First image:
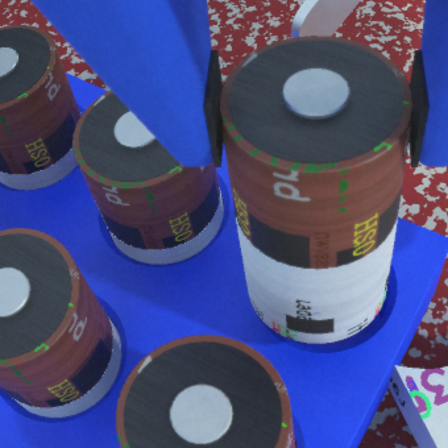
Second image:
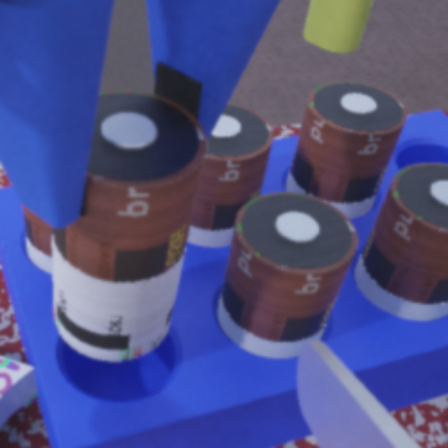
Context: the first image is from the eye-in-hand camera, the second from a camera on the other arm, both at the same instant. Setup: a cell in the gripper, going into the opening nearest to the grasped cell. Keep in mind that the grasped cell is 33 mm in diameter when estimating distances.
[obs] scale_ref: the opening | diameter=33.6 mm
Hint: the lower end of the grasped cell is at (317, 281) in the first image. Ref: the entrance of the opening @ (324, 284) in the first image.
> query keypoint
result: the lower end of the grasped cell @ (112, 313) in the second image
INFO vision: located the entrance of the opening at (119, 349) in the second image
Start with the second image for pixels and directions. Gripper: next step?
Swing the cell's rear end 3 degrees left and 3 degrees to the far side, pivoting on its bottom. Move the cell 0.2 cm right and 0.4 cm to the near side. Then slide it straight in.
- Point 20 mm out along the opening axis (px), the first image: (324, 246)
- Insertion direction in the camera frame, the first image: [0.00, 0.63, 0.78]
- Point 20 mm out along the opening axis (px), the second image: (120, 303)
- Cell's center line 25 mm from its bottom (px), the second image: (118, 252)
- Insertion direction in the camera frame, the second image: [-0.03, 0.65, 0.76]
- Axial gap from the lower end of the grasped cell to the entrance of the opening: 1.1 cm
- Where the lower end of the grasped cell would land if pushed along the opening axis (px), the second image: (112, 337)
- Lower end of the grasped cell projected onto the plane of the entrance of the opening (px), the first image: (317, 301)
